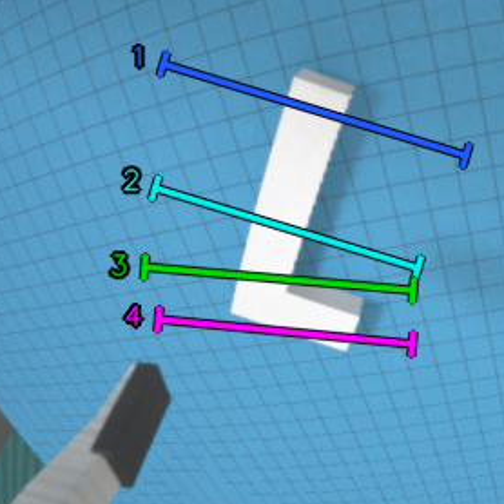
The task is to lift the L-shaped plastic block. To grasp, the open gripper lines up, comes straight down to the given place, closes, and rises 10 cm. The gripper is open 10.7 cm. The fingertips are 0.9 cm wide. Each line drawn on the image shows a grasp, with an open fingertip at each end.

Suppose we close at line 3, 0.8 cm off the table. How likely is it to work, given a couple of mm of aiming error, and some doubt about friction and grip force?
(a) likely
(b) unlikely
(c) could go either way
a
